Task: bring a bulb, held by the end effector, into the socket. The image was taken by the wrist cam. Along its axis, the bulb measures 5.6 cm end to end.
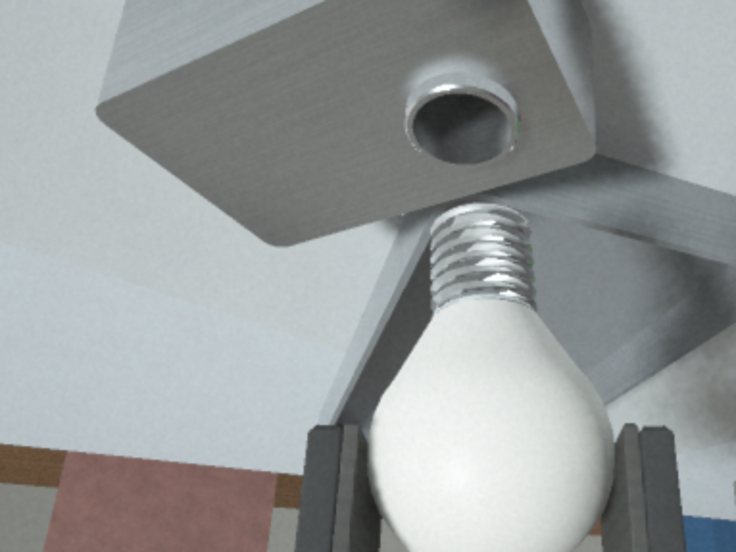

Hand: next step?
Tilt the bulb's back end 4 degrees left, pivoting on its leading end. Shift the bulb 3.9 mm left and 6.2 mm to the far side. Then slide it straight in.

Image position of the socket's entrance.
(462, 131)

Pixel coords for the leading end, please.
(480, 230)

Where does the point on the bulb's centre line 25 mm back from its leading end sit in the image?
(487, 371)

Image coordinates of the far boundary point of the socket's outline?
(461, 164)

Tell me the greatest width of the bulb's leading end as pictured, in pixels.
93 px

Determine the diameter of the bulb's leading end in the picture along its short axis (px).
53 px

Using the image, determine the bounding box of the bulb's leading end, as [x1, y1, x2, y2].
[433, 202, 526, 255]

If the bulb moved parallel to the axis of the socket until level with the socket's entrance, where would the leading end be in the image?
(484, 107)

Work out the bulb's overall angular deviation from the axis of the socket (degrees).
4 degrees
